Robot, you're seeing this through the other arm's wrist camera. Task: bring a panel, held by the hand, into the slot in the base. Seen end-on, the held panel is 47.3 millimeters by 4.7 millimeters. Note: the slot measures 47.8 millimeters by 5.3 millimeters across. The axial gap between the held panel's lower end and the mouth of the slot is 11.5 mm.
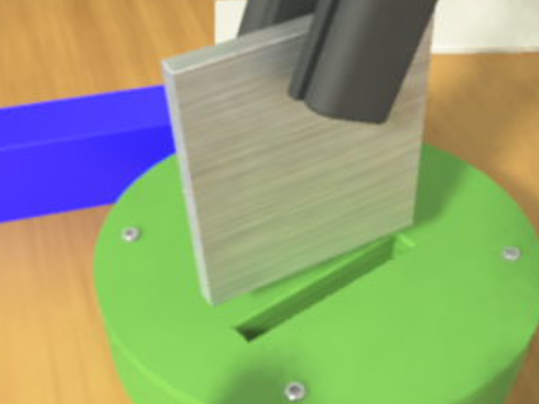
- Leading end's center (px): (310, 258)
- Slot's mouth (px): (327, 283)
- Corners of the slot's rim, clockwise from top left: (234, 325), (396, 233), (412, 244), (249, 339)
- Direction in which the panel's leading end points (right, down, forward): [0.06, 0.63, 0.77]
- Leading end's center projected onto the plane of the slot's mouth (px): (308, 298)
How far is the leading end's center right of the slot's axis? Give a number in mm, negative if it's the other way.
-4.0
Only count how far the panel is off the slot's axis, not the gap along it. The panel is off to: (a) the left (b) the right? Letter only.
a
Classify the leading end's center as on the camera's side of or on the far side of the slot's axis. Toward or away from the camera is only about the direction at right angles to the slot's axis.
Camera's side
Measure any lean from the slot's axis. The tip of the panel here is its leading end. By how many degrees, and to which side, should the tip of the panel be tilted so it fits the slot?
3.4° to the left
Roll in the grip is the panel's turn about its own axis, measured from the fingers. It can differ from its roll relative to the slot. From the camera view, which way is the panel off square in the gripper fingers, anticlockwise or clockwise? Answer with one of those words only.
clockwise
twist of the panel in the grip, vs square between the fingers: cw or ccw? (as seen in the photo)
cw
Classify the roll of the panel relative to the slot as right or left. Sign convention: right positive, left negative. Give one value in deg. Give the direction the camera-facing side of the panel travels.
-10.0
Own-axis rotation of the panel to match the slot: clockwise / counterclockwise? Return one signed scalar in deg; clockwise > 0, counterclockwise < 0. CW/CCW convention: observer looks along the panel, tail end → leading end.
-10.0
